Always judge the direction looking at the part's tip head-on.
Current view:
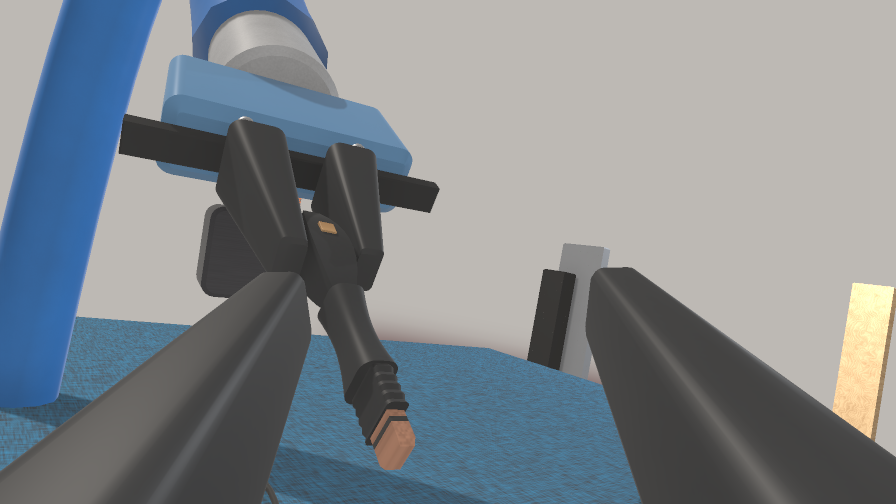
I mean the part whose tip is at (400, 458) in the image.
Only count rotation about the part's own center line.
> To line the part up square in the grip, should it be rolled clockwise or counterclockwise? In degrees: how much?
counterclockwise, 5 degrees
